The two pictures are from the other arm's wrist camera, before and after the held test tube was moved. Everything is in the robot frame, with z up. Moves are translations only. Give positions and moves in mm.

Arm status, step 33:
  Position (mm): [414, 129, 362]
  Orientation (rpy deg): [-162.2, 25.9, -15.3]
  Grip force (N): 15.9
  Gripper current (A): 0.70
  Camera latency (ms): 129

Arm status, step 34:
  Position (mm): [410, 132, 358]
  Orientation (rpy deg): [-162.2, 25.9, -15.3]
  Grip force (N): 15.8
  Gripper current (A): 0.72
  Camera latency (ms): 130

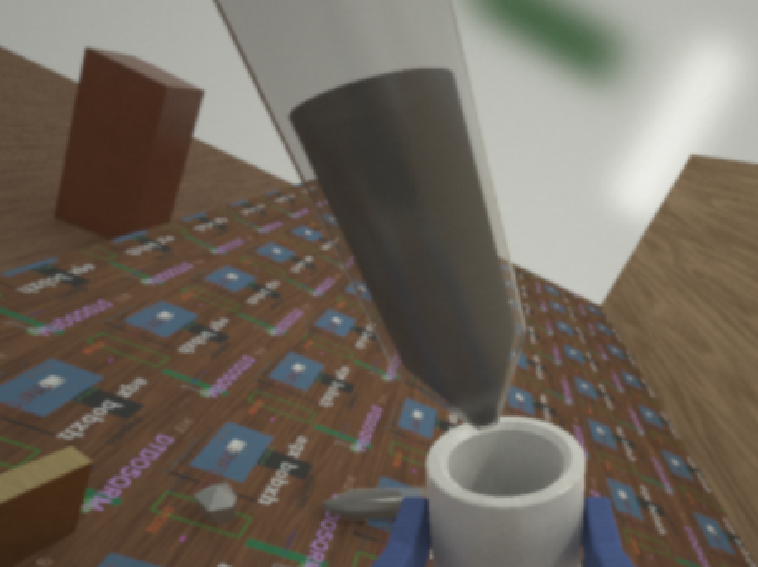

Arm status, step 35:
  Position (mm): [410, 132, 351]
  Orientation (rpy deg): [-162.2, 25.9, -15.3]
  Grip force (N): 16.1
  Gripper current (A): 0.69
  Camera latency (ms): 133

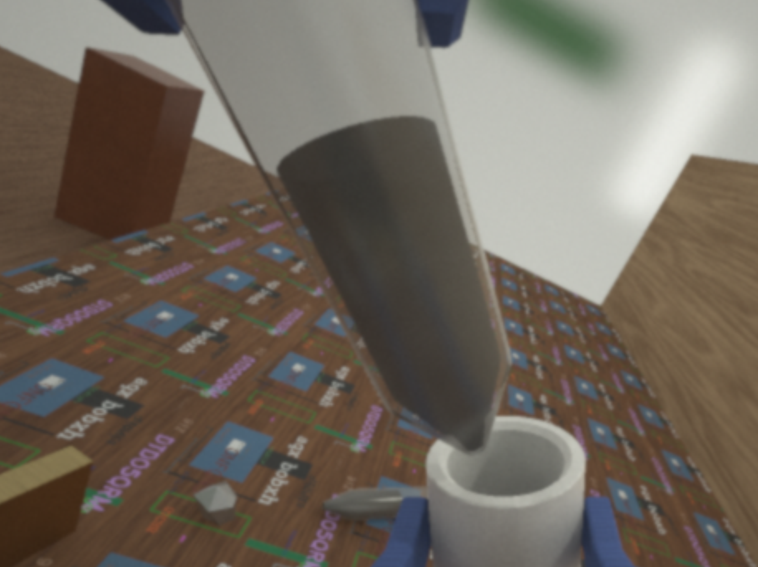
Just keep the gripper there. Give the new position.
[410, 132, 351]
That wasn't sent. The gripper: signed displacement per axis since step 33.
[-4, 3, -11]
